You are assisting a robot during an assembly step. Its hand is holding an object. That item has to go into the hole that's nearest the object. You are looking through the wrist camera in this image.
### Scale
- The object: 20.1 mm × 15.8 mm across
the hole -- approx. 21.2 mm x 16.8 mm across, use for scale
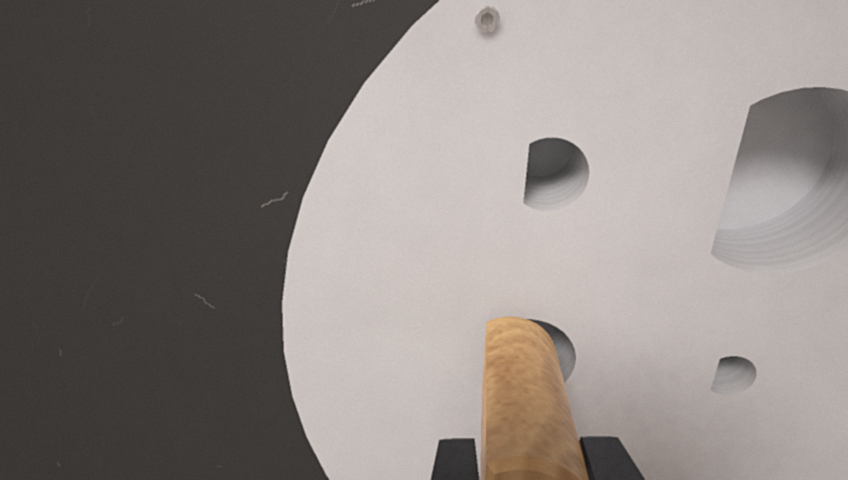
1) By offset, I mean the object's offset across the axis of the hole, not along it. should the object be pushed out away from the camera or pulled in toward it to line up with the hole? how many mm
pushed out away from the camera, 2 mm
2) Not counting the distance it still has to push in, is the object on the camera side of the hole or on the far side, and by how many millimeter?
On the camera side, 2 mm.
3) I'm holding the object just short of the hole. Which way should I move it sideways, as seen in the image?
Right.
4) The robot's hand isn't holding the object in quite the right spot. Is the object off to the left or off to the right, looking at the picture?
It's off to the left.
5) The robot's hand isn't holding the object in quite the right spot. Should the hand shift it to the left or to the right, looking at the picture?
It should shift it to the right.
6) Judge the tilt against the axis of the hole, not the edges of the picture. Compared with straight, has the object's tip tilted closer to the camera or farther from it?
Farther from the camera.
